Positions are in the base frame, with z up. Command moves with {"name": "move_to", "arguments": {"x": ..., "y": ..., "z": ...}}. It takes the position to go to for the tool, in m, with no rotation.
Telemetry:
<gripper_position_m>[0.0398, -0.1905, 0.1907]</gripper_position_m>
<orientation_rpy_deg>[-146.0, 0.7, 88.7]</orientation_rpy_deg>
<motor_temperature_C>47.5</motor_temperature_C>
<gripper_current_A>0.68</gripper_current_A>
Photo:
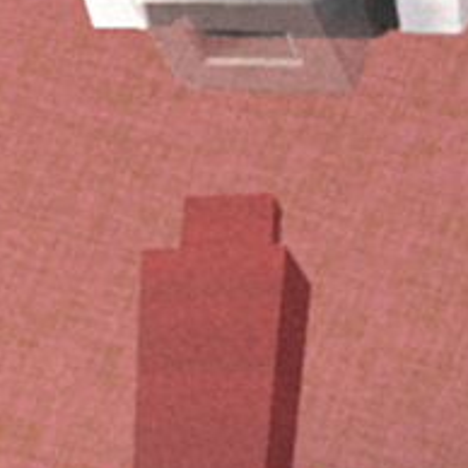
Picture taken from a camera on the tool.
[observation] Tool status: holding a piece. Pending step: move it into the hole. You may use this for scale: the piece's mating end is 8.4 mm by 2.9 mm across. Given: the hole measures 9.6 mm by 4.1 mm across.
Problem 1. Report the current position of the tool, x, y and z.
[0.0398, -0.1905, 0.1907]
